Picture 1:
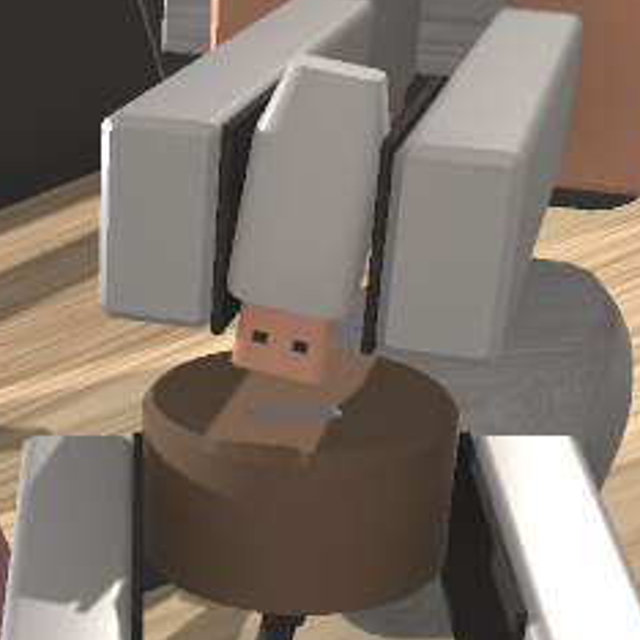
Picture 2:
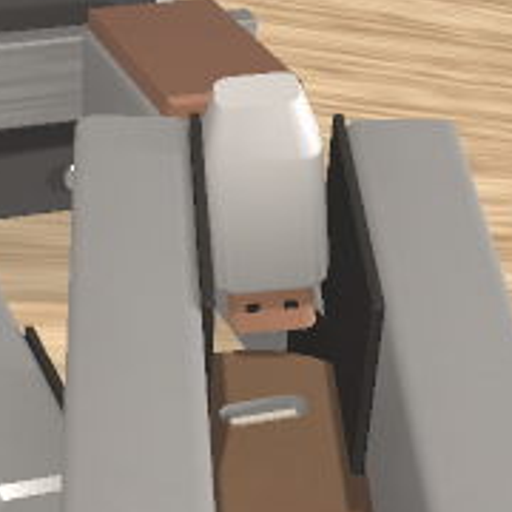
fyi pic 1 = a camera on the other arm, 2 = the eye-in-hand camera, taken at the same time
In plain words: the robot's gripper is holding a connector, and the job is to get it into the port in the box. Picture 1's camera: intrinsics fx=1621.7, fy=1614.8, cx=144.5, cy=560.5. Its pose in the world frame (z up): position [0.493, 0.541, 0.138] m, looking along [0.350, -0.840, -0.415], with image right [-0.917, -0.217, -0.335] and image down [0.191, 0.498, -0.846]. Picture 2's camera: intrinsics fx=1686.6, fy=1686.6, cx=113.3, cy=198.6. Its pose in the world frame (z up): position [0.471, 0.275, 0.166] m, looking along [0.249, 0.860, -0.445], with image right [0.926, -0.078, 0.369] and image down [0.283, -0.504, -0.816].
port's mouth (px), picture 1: (293, 413)
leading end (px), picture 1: (275, 372)
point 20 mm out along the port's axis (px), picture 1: (302, 201)
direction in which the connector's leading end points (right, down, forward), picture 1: [-0.15, 0.87, 0.47]
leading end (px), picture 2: (272, 324)
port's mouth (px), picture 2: (264, 409)
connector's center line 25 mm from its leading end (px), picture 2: (257, 107)
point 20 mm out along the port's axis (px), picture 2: (286, 241)
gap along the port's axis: 6 mm
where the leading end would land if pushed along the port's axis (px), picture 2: (266, 372)
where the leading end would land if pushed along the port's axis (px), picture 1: (273, 434)

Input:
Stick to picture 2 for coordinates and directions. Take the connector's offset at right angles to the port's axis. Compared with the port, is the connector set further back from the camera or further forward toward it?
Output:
Further back

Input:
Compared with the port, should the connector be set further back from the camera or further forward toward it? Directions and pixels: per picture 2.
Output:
Further forward

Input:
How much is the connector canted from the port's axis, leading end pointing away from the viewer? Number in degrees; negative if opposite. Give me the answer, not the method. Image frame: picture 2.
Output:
2.5

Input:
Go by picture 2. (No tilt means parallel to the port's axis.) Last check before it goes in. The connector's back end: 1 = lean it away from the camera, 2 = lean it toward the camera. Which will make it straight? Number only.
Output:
1

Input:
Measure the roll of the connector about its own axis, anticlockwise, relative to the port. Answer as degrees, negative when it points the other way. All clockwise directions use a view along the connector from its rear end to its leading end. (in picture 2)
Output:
-16.2

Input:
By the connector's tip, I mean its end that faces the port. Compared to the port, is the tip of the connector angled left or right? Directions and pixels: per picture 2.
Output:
Right.

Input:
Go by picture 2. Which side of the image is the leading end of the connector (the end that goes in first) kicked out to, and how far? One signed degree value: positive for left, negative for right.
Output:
-8.6°

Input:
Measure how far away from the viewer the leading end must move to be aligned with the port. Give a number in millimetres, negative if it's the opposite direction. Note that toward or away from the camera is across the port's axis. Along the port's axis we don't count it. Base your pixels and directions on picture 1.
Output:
5

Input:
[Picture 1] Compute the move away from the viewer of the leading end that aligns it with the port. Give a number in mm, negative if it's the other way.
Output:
5
